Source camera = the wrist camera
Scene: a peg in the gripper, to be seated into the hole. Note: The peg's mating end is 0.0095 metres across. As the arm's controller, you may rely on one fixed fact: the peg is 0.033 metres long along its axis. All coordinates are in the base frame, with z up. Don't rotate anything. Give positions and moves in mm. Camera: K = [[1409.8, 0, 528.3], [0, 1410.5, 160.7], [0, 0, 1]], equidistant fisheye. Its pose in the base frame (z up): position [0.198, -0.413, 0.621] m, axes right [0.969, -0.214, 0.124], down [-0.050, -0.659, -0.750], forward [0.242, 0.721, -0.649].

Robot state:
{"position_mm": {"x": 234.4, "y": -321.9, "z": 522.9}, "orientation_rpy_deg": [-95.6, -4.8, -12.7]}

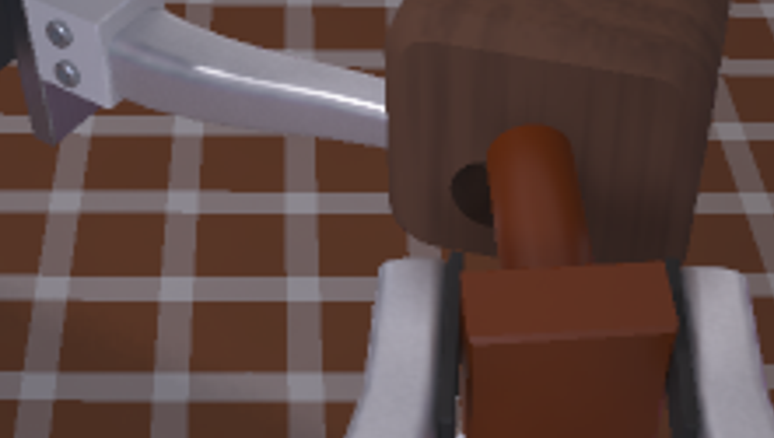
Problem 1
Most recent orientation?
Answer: [-95.6, -4.8, -12.7]
